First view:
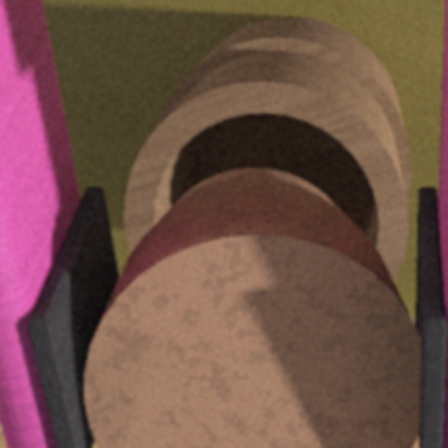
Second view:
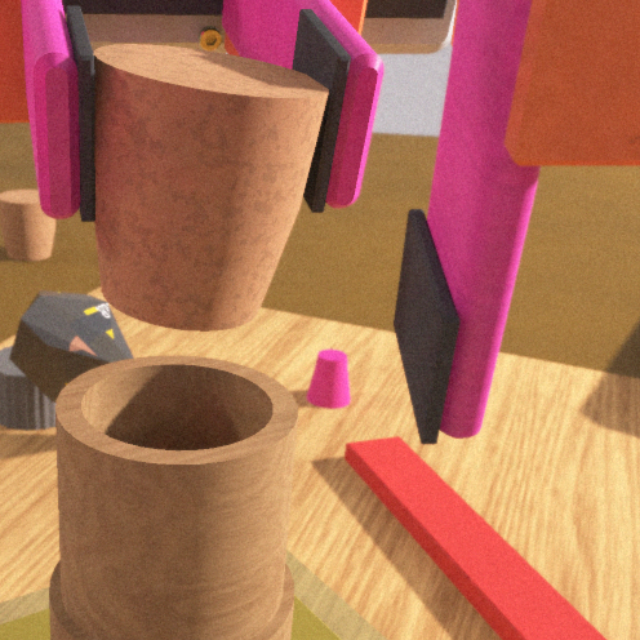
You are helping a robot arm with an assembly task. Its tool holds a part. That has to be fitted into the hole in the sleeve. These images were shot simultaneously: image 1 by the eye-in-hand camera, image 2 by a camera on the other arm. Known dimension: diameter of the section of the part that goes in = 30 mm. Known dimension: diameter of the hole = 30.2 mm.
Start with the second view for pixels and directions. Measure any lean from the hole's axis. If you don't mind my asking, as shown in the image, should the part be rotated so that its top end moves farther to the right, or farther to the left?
Its top end should move 6° farther to the left.
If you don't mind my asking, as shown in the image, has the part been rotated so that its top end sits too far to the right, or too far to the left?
Its top end sits 6° too far to the right.
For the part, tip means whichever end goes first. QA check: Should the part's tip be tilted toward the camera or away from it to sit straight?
The tip should be tilted 3° toward the camera.
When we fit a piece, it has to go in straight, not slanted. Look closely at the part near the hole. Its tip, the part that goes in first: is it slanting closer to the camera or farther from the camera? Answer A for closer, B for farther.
B
